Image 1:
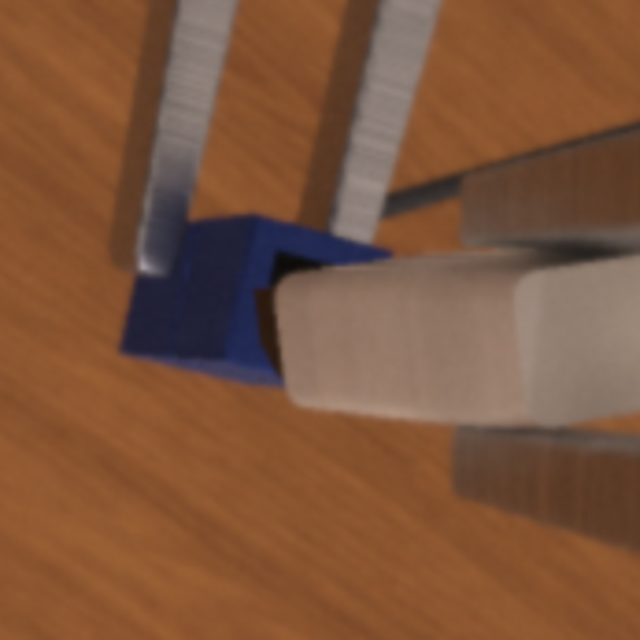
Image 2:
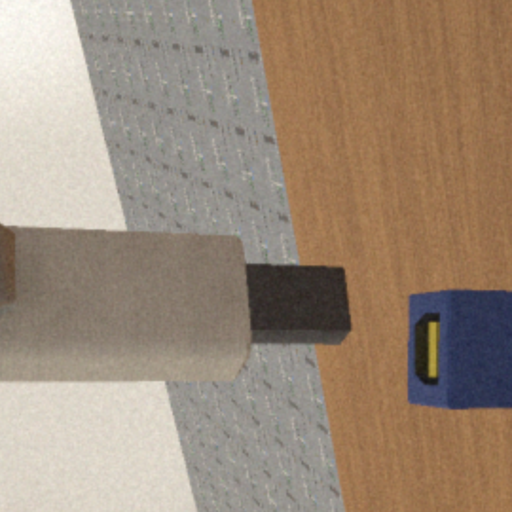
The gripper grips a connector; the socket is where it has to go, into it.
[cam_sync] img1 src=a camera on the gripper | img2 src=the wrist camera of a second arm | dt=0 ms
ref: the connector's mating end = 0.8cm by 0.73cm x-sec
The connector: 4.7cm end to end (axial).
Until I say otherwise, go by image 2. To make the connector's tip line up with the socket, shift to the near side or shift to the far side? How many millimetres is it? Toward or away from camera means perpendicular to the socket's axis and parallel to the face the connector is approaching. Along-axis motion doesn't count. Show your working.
Image 2: tip at x=340, y=310, socket at x=426, y=349
Image 1: tip at x=303, y=327, socket at x=310, y=305
Let g be the gap along the axis, d the offset away from image 2's camera, and s the offset downward in image 2
s ≈ -4.4 mm
In image 2 it looks 10.2 mm out along the axis: 0.93 g + 0.38 d + 0.01 s = 10.2
In image 1 it looks 1.8 mm across the axis (down is positive): 0.97 d + 0.25 s = 1.8
Solving: g = 9.8 mm, d = 3.0 mm
Answer: 3.0 mm to the near side
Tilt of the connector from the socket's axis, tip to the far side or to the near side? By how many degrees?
0 degrees
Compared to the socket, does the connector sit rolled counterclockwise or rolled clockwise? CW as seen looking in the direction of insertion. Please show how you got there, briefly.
Across its tip, its midline runs from x=336, y=279 to x=343, y=342
Matched to the socket, that would run from x=340, y=276 to x=340, y=344
So it's rolled about 21° counterclockwise
Answer: counterclockwise
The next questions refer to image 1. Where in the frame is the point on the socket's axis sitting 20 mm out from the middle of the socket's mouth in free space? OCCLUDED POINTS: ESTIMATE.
x=417, y=305
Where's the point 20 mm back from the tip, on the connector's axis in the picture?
x=416, y=330
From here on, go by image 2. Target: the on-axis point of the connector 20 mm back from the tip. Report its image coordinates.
x=167, y=307
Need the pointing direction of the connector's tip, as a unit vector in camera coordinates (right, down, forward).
[0.93, -0.01, 0.36]
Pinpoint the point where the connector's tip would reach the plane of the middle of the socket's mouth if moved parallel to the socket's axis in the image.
x=417, y=312
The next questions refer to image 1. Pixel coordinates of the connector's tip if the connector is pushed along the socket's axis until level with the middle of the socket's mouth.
x=256, y=326
